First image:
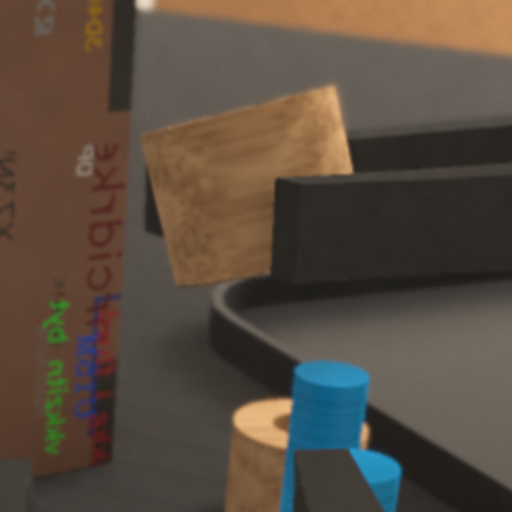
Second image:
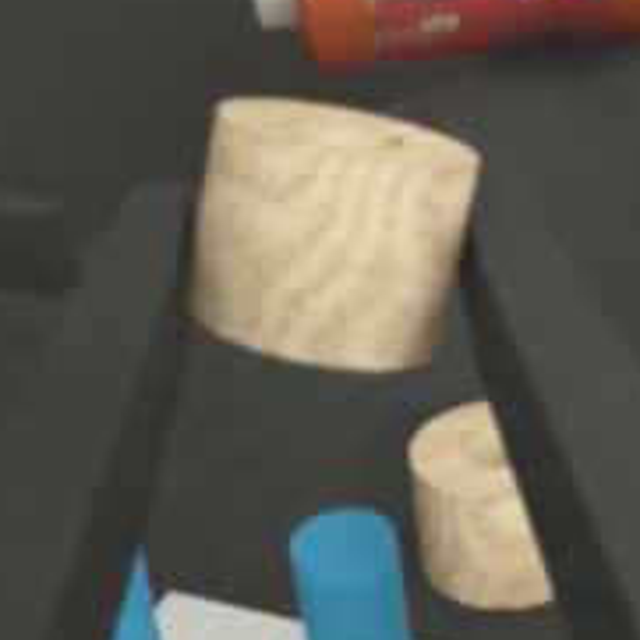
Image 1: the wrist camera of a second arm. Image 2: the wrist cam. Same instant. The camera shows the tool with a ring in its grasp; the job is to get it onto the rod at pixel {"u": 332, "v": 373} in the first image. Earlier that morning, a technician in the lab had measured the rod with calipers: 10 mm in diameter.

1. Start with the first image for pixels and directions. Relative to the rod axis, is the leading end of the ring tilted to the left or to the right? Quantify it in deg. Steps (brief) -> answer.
Leading end at [270, 262]
10 mm back along its center line: [252, 181]
If it were straight, that would be at [278, 181]
The difference has a component of 26.4 px to the left
At about 8.15 px/mm, that's 26.4 / 8.15 = 3.2 mm
Its back end leans asin(3.2 / 10) = 19° that way, so its leading end points to the right
Final answer: 19 degrees right
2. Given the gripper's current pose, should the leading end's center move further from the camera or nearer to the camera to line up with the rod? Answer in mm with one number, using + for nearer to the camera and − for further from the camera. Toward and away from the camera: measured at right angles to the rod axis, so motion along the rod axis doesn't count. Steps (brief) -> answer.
The first image: leading end at [270, 262], rod at [332, 373]
The second image: leading end at [311, 324], rod at [342, 540]
Let g be the gap along the axis, d the offset away from the first image's camera, and s the offset to the right in the first image
s ≈ -9.5 mm
In the first image it looks 12.9 mm out along the axis: 0.94 g + 0.33 d + 0.01 s = 12.9
In the second image it looks 0.2 mm across the axis (right is positive): 0.78 d - 0.63 s = 0.2
Solving: g = 16.4 mm, d = -7.4 mm
Final answer: -7.4
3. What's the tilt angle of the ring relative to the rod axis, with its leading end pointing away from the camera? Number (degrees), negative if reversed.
-9
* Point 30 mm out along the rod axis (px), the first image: [360, 146]
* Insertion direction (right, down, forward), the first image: [-0.07, 0.88, 0.47]
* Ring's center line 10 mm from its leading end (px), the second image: [331, 222]
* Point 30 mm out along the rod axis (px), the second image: [298, 247]
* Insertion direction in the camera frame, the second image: [0.12, 0.88, 0.46]
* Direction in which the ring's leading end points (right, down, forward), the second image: [-0.19, 0.94, 0.28]
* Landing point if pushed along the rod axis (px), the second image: [333, 469]
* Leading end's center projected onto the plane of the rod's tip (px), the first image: [258, 385]
